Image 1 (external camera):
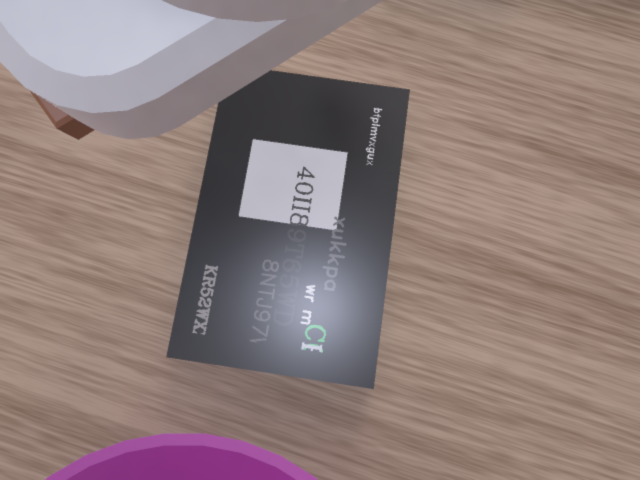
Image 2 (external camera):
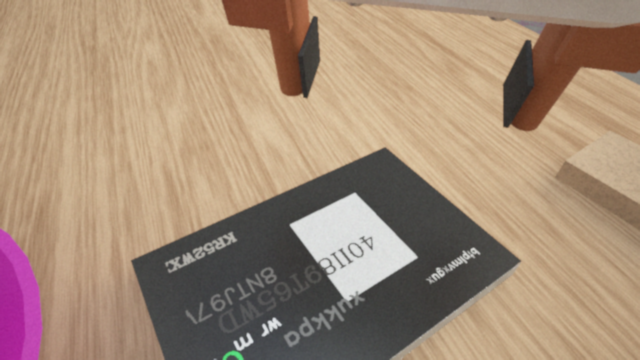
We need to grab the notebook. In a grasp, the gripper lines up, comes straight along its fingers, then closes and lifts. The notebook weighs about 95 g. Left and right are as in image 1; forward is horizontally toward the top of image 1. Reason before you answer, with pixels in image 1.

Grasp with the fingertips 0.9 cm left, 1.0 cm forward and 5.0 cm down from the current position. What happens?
Open fingertips: [174, 123] and [310, 39]
Their height above the table: 0.9 cm
Way in: clear.
The fingers overlap it by 0.5 cm from their tips.
They meet a corner or a slope.
That's too steep for friction to hold.
Answer: It slips out as the fingers close.
